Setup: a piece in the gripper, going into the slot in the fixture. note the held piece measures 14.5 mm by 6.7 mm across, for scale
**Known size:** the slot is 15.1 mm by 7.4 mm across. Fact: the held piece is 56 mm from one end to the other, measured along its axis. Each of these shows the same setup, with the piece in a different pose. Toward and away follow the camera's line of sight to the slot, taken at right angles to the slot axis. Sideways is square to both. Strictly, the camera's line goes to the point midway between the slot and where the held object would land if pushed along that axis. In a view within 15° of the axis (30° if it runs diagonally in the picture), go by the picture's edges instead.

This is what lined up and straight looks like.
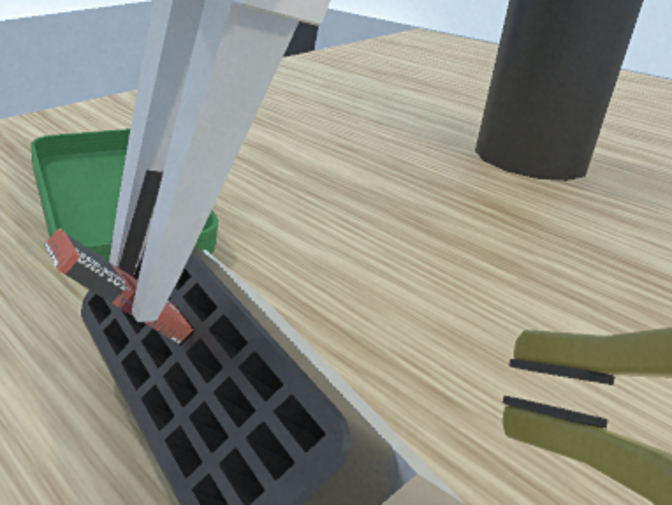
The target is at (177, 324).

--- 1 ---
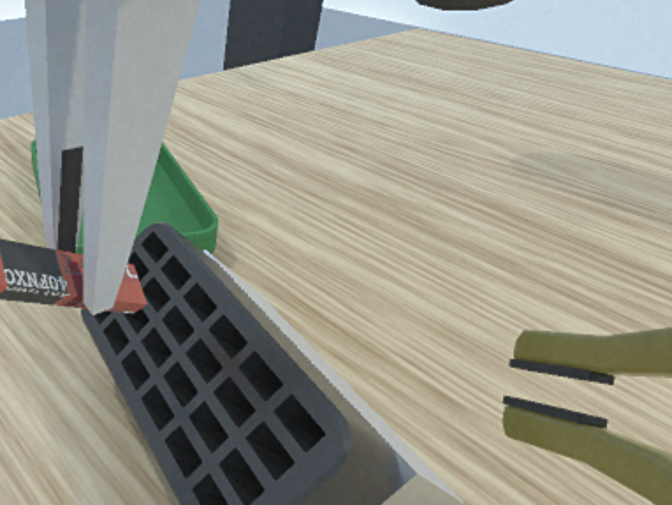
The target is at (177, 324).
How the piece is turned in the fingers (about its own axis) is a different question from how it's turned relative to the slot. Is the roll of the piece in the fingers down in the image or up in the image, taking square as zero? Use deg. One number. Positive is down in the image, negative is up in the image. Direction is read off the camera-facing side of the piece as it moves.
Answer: 23.3

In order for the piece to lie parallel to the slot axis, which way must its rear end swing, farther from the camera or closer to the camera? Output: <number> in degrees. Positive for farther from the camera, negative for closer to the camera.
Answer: 10.8

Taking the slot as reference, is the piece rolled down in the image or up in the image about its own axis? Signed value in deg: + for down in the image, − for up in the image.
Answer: 23.3

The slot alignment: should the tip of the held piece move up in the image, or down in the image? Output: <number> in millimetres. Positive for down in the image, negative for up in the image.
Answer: 1.9

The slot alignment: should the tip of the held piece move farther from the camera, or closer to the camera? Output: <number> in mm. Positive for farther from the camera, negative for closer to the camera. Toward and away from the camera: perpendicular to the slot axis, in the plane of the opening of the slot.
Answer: -1.9
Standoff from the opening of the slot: 23.9 mm

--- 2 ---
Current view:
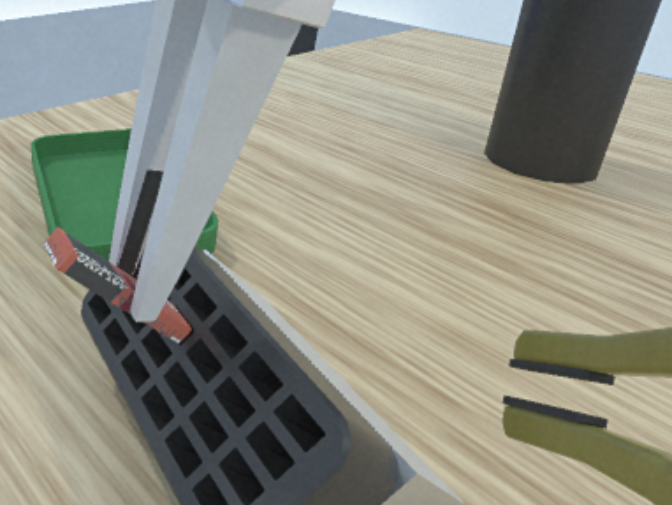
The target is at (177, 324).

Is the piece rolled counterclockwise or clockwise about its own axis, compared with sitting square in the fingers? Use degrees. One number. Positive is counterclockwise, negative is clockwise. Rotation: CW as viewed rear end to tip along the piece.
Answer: 1.6

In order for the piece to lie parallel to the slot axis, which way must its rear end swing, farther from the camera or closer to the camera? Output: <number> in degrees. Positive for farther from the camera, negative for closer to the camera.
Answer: -0.1

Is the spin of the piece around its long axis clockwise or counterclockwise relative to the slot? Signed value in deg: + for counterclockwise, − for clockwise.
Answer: 0.0

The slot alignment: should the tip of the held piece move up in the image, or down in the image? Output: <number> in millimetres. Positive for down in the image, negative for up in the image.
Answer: 0.0

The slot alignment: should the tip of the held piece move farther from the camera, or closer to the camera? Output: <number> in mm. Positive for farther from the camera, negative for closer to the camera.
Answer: 0.1
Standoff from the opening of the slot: 1.3 mm

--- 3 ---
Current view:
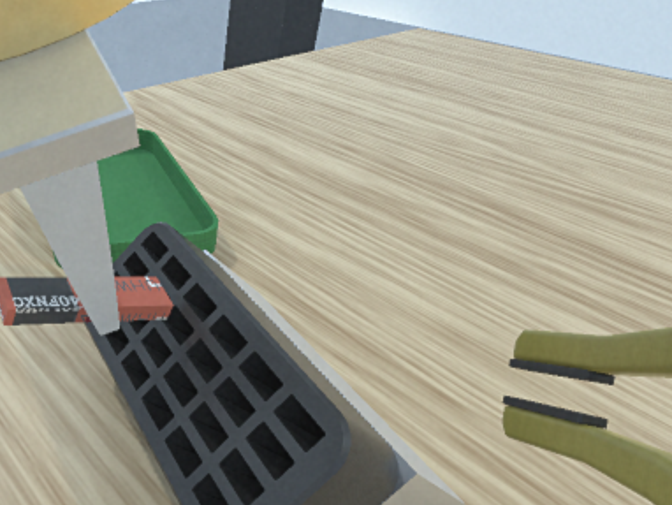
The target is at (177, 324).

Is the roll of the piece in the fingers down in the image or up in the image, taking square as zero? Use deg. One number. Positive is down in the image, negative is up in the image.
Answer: -7.7

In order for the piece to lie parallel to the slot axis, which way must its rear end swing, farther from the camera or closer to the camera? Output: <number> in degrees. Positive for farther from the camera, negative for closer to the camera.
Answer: -7.3

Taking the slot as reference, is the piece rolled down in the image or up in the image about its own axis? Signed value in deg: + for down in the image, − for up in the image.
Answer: 7.2

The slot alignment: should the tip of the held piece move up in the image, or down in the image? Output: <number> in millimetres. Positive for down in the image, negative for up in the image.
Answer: 4.6

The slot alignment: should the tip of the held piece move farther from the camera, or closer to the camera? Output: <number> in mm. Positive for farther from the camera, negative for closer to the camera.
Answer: -5.7
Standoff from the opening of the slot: 7.8 mm

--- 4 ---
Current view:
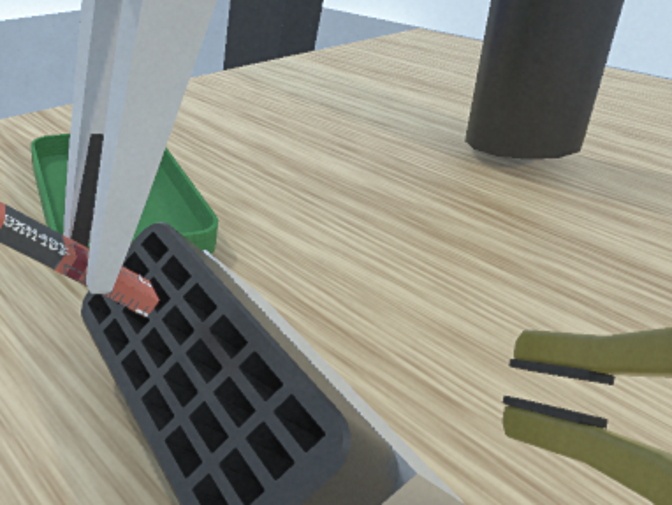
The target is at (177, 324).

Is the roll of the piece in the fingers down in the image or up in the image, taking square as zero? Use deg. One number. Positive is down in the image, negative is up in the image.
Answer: -1.3

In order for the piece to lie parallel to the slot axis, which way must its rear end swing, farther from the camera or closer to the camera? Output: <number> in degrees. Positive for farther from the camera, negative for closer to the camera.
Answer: -17.0

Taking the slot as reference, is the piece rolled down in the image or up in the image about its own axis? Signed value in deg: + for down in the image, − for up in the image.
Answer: 0.0

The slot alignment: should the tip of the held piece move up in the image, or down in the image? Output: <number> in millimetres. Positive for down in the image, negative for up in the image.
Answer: 2.0

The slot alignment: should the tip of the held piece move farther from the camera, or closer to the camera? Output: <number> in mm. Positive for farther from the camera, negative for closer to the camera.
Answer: 0.2
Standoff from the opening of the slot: 18.1 mm

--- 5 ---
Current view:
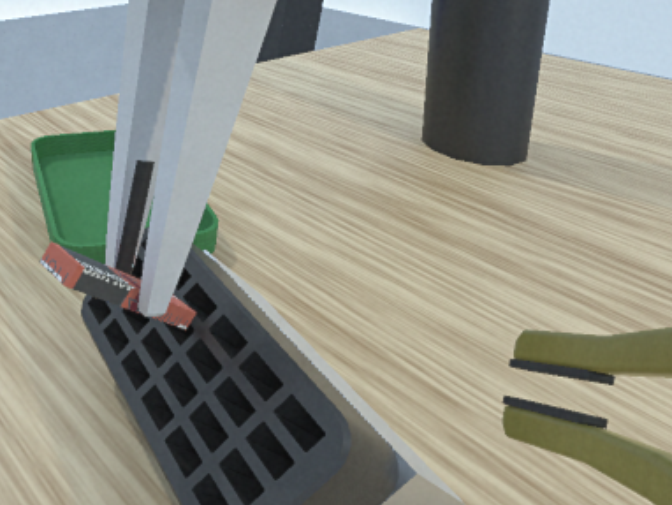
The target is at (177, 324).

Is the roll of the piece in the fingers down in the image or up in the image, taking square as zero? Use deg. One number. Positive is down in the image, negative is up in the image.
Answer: 0.5

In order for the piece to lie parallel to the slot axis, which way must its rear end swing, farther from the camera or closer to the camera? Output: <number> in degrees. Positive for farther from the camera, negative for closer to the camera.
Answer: 8.3

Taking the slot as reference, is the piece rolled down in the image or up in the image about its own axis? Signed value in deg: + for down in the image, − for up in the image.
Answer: -9.6

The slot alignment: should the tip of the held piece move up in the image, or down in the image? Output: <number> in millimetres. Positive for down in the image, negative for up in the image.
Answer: 4.0

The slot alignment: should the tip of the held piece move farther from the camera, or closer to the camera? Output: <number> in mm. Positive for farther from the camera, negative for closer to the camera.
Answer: 0.9
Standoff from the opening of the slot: 4.9 mm

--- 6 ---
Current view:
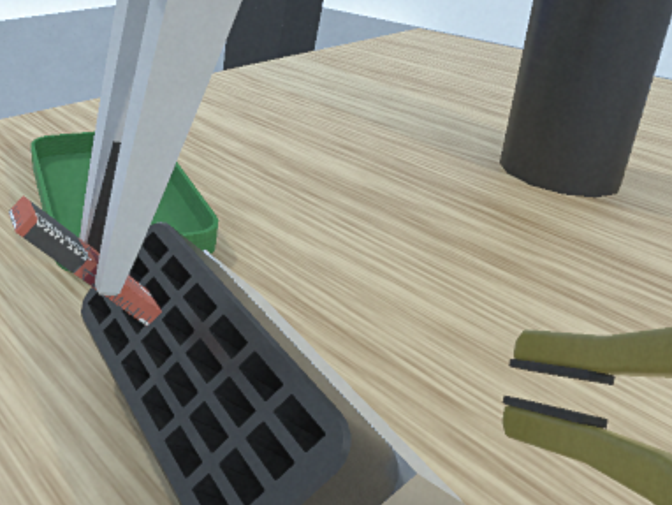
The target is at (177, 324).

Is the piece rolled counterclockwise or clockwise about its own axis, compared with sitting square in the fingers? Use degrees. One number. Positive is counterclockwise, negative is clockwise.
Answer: 0.0

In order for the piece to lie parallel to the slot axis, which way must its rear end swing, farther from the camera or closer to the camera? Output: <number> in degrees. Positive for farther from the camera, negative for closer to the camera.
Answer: -5.2

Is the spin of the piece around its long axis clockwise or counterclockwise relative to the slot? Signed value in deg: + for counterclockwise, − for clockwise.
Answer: 0.0

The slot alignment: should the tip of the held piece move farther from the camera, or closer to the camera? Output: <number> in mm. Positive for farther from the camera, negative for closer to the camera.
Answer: -3.7
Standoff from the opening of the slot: 12.8 mm

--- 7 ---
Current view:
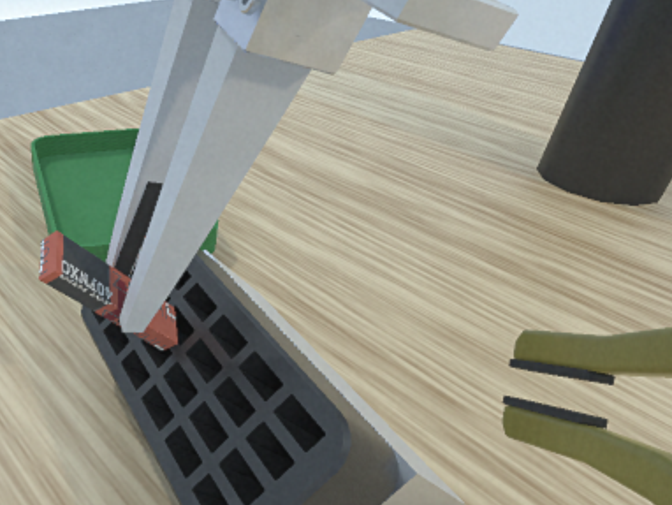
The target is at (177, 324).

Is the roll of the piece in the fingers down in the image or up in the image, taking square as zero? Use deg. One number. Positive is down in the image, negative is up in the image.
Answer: 15.8

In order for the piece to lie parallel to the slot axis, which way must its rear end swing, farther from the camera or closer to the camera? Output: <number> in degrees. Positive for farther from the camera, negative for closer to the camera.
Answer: 0.1

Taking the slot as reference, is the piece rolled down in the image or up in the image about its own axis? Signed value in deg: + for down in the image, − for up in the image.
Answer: 26.6

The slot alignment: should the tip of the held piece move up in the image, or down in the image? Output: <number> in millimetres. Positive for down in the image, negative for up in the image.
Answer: -2.8

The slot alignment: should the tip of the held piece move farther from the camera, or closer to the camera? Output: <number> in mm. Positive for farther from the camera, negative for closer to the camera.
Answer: -0.9
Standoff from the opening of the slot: 2.0 mm
